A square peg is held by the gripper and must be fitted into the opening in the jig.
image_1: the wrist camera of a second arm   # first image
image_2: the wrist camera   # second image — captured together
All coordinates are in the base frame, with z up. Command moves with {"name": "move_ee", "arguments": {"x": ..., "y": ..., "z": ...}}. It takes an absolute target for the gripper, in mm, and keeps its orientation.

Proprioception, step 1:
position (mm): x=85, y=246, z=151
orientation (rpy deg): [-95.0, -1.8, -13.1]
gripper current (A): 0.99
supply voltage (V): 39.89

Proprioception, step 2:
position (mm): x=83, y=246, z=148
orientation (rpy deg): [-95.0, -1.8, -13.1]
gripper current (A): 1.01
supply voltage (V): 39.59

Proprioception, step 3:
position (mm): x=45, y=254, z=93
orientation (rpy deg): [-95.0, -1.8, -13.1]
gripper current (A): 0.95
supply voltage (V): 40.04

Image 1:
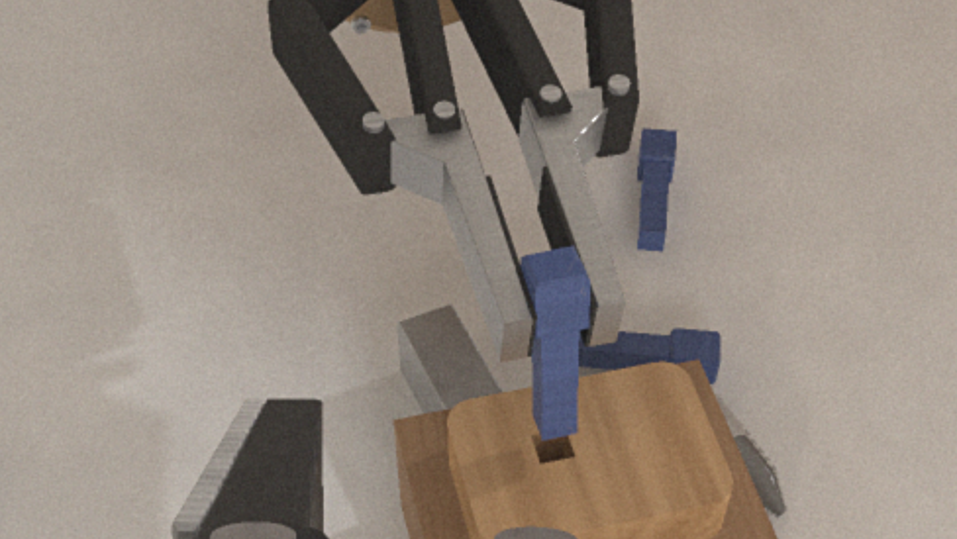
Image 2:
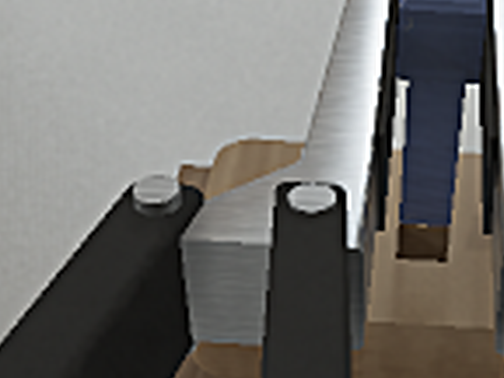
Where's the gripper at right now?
x=45, y=254, z=93
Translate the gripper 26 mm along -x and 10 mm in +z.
{"name": "move_ee", "arguments": {"x": 19, "y": 254, "z": 103}}
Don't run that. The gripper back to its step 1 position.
{"name": "move_ee", "arguments": {"x": 85, "y": 246, "z": 151}}
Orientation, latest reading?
[-95.0, -1.8, -13.1]
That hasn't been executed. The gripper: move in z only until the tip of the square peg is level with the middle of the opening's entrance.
{"name": "move_ee", "arguments": {"x": 45, "y": 254, "z": 85}}
